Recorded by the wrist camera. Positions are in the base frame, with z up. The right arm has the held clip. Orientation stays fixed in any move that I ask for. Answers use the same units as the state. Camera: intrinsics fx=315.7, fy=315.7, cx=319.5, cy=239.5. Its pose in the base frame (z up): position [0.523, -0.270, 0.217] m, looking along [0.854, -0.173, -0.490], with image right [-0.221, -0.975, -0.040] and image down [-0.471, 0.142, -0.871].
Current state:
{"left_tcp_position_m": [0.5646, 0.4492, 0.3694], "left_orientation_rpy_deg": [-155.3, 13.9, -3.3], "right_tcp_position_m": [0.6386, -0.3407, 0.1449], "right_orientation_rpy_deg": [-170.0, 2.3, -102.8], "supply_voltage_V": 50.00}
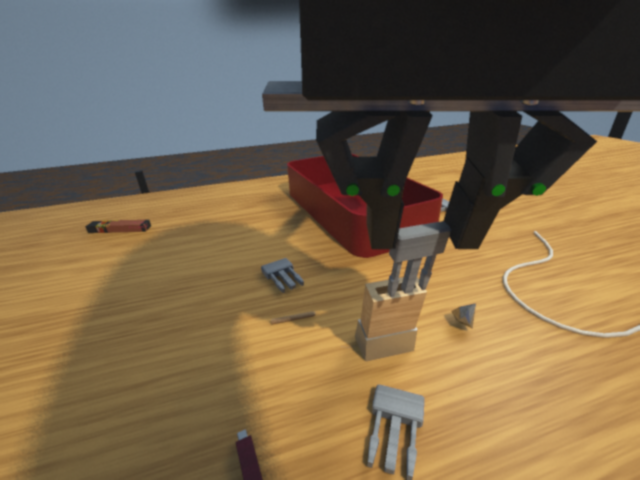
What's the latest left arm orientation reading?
[-155.3, 13.9, -3.3]
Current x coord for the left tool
0.5646
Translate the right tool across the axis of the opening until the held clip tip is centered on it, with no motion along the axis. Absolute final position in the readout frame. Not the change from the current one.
[0.6484, -0.3404, 0.1467]
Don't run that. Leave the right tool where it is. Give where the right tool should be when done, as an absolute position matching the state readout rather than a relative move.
[0.6386, -0.3407, 0.1449]
